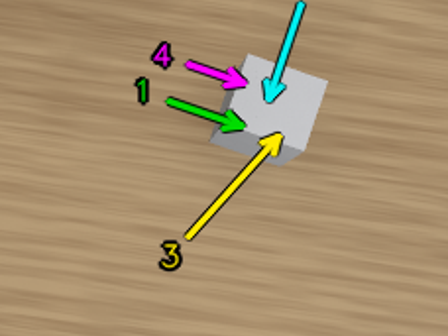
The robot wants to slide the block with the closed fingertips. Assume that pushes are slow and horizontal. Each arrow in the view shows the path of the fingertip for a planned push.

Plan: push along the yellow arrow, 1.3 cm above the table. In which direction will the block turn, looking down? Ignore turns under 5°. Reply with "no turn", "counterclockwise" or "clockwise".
counterclockwise
